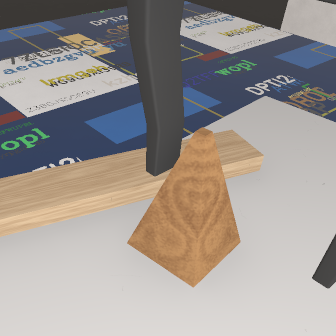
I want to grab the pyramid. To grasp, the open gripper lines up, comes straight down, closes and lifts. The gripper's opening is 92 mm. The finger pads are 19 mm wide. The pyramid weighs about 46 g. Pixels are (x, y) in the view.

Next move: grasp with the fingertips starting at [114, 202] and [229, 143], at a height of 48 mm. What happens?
It's held firmly, and lifts cleanly.
